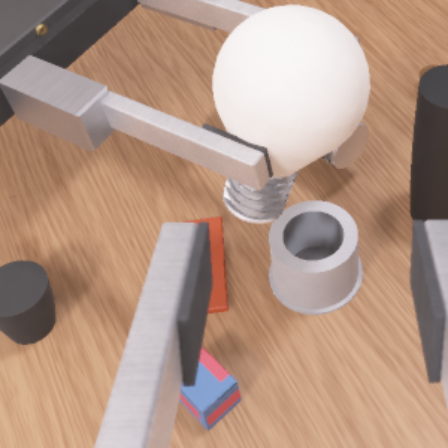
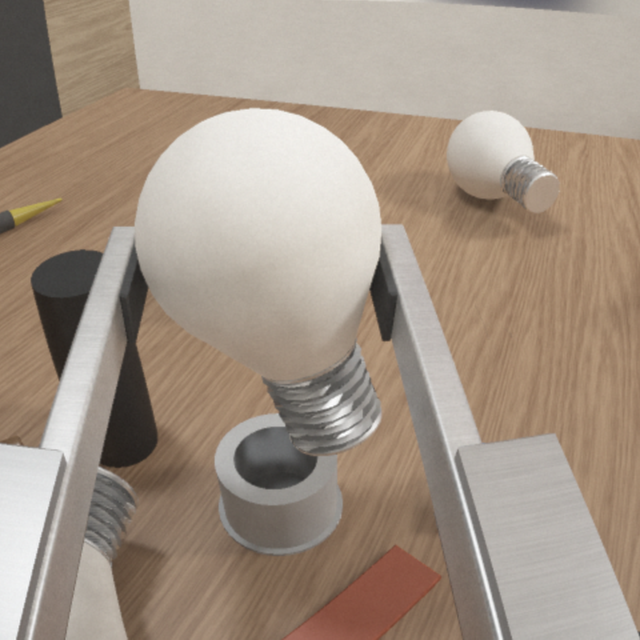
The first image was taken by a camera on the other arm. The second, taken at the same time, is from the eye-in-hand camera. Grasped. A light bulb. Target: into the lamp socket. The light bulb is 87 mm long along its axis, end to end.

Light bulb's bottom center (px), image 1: [253, 202]
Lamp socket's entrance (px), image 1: [313, 235]
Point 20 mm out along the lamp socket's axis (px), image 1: [311, 205]
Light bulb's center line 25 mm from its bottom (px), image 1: [268, 155]
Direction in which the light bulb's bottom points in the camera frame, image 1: [-0.28, 0.79, 0.54]
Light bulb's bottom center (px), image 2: [337, 425]
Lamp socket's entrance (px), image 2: [275, 456]
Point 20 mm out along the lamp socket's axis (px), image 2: [271, 415]
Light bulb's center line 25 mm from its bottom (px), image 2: [306, 351]
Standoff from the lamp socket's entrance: 31 mm
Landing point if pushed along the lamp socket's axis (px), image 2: [336, 491]
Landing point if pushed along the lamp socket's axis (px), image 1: [259, 249]

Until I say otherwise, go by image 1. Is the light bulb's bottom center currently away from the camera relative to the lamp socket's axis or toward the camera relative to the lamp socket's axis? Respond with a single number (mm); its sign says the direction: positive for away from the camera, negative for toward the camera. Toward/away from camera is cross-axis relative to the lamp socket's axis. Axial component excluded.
-4

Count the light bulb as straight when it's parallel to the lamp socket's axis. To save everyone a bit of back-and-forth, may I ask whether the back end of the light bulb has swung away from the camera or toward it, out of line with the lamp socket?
Away

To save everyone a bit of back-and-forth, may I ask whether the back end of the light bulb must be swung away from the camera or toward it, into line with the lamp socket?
Toward

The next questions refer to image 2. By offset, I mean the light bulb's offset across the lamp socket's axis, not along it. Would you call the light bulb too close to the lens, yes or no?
Yes

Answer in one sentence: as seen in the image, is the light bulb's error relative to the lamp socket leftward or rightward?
Its error is rightward.

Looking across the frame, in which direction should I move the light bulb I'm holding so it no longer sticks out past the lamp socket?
To the left.
